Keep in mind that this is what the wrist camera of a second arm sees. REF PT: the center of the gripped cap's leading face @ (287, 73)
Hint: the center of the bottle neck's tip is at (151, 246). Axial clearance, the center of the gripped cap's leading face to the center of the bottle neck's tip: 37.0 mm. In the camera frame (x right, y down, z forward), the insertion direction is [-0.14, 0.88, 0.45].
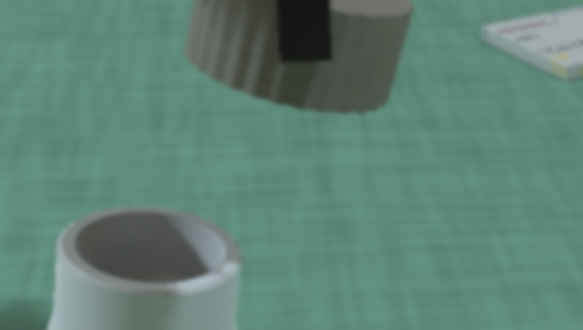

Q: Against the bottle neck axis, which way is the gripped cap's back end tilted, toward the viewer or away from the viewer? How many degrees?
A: Away, 4 deg

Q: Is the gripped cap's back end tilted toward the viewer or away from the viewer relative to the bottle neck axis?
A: Away

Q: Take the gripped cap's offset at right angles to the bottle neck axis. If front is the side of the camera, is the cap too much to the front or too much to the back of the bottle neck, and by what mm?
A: Too much to the back, 8.8 mm.

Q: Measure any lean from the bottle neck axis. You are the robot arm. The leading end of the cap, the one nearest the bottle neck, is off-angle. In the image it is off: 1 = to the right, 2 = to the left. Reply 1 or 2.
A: 2

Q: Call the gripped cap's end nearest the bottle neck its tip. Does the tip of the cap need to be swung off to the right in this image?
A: Yes.

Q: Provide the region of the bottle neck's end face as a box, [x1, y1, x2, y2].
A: [61, 206, 238, 289]

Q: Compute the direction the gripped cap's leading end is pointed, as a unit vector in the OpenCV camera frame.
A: [-0.26, 0.89, 0.38]

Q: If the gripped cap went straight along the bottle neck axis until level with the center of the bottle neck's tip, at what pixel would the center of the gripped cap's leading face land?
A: (267, 237)
